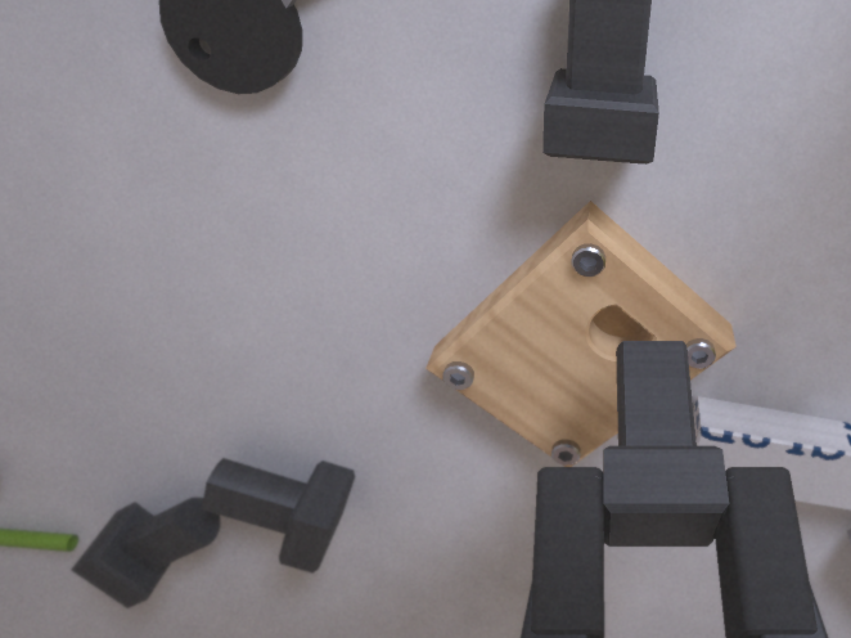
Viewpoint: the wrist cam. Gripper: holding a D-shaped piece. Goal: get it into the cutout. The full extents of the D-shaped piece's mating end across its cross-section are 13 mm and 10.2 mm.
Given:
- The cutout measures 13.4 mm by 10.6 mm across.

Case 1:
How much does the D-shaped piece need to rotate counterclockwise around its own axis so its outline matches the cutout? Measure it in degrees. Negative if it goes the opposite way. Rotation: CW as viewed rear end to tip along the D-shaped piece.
-43

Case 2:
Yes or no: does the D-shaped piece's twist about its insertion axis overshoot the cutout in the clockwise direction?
No

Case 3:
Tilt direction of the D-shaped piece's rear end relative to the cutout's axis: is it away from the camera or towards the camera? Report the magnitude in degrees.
Away, 21 degrees

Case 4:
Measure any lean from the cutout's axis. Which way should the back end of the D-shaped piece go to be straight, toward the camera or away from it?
Toward the camera, by 21°.

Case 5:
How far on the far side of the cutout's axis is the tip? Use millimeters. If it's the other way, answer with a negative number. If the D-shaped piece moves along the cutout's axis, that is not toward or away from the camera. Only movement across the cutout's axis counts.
-6.2

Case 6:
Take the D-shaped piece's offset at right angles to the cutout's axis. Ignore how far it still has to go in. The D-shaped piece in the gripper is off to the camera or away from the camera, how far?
To the camera, 6.2 mm.
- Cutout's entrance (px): [621, 333]
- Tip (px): [651, 351]
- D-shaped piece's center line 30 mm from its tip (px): [661, 518]
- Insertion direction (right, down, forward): [0.05, -0.50, 0.87]
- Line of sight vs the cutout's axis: 37 degrees
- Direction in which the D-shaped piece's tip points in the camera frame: [0.00, -0.78, 0.63]
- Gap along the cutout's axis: 13.7 mm
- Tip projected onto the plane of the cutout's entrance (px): [650, 308]
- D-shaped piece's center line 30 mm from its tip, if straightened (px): [655, 479]
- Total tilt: 21 degrees
